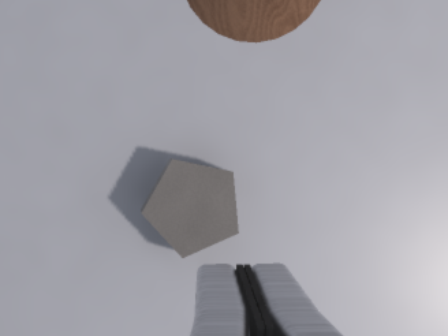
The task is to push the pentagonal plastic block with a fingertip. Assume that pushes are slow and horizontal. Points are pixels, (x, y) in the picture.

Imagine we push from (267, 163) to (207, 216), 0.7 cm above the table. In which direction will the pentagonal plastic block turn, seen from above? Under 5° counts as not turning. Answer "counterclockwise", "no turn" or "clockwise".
clockwise
